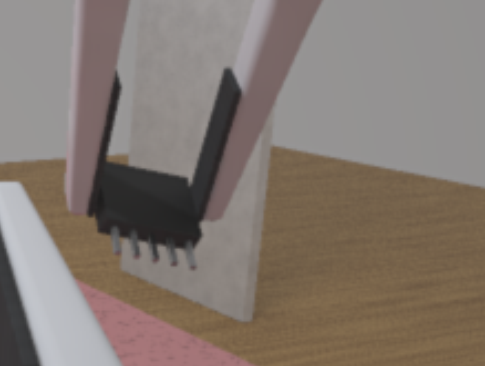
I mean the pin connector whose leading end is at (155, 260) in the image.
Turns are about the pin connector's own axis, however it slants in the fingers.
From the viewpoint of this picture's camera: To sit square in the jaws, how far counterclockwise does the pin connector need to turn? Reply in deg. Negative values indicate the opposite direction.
+11.6
